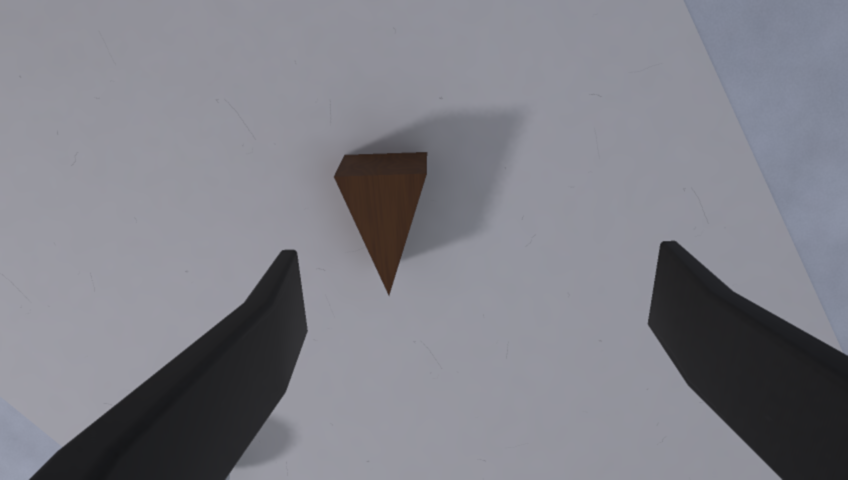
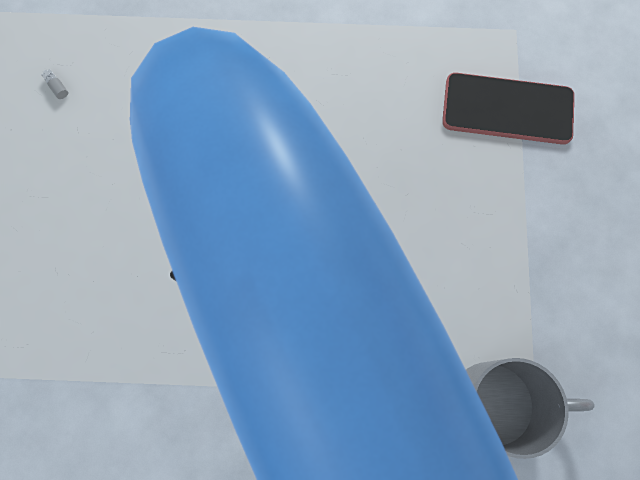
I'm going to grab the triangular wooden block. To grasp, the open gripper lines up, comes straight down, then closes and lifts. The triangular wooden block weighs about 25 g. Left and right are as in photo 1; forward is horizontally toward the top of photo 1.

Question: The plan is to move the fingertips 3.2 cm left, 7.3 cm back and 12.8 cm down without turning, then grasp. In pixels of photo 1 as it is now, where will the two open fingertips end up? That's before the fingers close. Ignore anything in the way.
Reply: (303, 291) and (470, 287)

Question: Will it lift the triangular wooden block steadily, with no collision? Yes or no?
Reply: Yes
